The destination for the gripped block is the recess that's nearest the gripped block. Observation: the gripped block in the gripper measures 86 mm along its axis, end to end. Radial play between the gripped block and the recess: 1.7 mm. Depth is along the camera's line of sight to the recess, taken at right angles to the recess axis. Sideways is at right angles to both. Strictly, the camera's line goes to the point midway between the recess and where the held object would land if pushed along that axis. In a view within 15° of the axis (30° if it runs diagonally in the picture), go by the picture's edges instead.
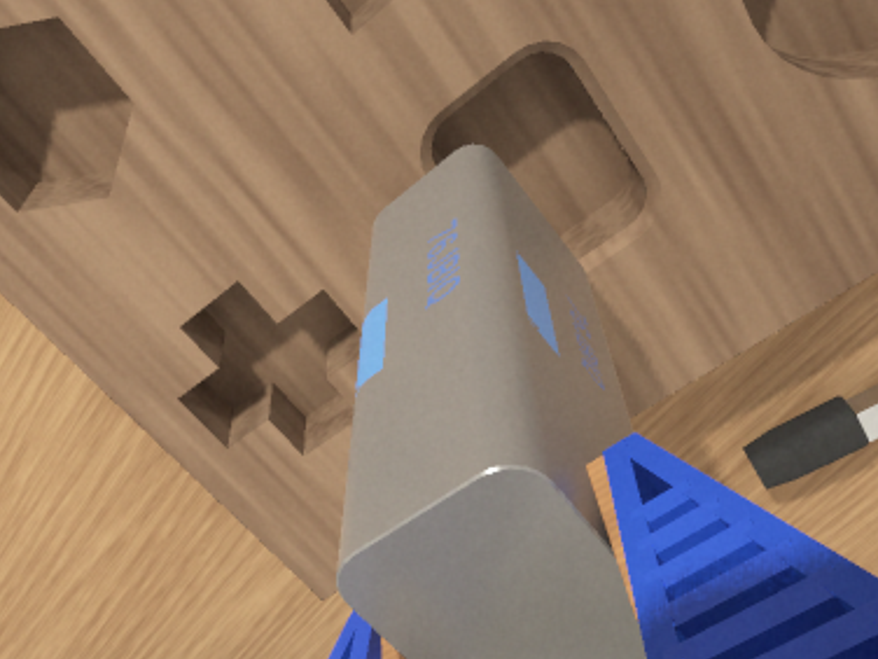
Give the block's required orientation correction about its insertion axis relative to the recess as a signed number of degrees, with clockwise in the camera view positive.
2°
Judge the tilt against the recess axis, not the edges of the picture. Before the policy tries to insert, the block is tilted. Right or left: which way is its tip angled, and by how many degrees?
Right, 3 degrees
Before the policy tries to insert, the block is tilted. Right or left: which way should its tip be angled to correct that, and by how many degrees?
Left, 3 degrees
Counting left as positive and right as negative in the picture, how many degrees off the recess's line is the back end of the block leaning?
3°
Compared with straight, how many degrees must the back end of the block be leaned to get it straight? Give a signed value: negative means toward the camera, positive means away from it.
+2°
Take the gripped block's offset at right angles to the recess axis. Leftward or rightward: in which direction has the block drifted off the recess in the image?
Leftward
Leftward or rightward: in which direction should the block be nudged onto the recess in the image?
Rightward
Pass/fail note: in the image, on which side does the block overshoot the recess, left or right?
Left
